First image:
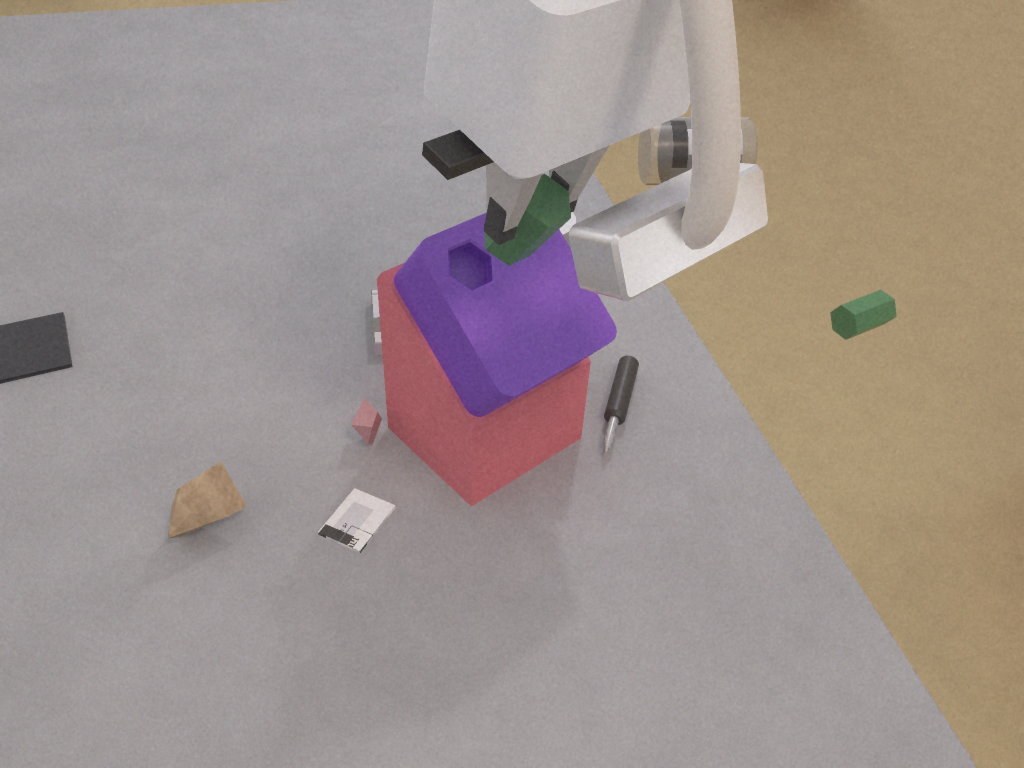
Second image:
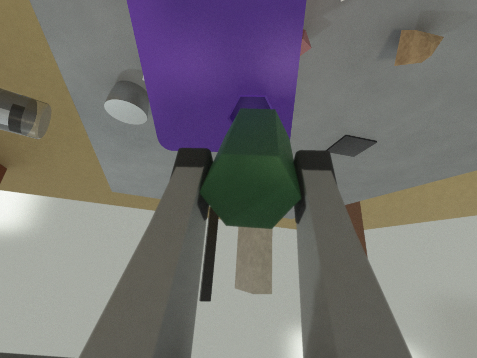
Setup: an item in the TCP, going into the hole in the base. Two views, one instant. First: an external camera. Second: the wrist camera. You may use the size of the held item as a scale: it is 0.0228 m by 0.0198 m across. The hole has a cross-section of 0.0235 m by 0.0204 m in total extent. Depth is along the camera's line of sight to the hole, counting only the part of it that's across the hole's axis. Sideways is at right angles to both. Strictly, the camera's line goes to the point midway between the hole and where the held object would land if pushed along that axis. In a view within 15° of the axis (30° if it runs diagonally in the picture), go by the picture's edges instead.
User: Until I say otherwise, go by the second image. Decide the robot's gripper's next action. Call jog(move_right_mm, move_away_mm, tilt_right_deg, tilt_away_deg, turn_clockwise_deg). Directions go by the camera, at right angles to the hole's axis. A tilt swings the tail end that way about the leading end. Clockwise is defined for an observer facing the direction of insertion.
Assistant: jog(-2.6, 4.5, 2, -1, 0)

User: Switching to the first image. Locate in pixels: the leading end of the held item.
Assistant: (506, 240)

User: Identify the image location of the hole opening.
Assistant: (471, 265)

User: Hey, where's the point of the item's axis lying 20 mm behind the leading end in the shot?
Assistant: (529, 218)

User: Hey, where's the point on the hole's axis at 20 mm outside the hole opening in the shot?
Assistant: (489, 246)

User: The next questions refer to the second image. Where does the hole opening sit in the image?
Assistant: (252, 118)

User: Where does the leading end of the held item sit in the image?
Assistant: (256, 137)

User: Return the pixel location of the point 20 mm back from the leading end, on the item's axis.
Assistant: (253, 163)

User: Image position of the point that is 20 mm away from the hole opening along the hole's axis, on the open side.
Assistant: (250, 131)

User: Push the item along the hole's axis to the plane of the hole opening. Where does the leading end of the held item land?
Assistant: (258, 109)

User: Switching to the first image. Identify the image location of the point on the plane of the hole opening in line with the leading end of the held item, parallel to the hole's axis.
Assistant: (471, 275)
